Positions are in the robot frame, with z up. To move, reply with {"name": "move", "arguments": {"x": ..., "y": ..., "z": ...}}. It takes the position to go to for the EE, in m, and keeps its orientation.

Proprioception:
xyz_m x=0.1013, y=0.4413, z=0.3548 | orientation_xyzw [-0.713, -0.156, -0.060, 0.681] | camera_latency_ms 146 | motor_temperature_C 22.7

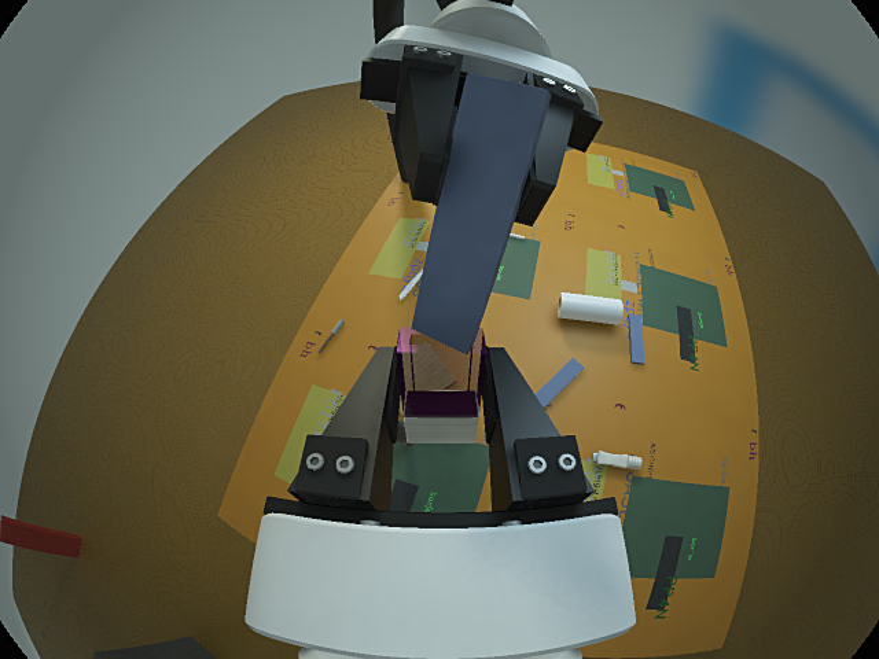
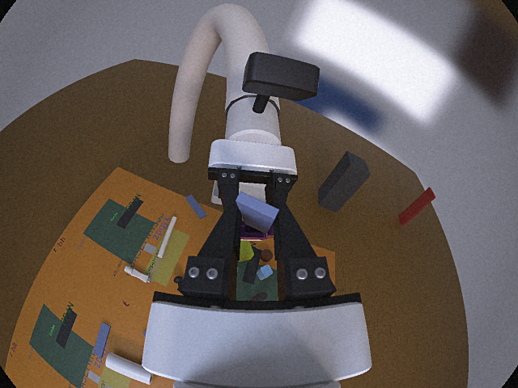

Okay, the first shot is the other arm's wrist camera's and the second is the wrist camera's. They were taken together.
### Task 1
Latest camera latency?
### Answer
146 ms

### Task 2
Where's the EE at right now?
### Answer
x=0.1013, y=0.4413, z=0.3548
